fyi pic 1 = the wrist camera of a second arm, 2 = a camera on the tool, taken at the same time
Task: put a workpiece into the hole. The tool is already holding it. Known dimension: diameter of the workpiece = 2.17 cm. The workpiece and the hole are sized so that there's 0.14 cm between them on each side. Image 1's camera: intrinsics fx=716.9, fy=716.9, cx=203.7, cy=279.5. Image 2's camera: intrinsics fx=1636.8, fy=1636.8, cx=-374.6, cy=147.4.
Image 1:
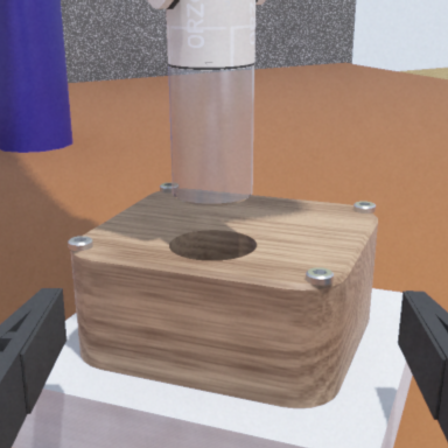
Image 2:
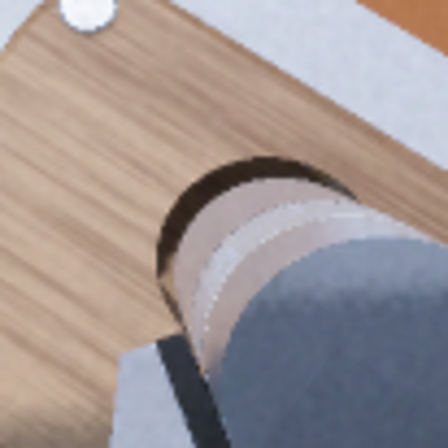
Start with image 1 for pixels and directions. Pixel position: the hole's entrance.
(212, 244)
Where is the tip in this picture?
(212, 195)
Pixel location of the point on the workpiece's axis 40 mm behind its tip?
(211, 39)
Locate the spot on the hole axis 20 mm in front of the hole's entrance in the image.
(212, 174)
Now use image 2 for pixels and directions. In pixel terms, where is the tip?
(279, 277)
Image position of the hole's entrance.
(266, 262)
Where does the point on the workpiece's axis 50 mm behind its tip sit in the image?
(348, 352)
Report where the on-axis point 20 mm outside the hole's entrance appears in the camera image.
(285, 282)
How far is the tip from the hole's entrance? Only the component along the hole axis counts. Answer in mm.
14.1 mm
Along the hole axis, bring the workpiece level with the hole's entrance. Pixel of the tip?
(266, 263)
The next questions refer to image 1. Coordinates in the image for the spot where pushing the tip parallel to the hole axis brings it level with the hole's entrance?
(212, 244)
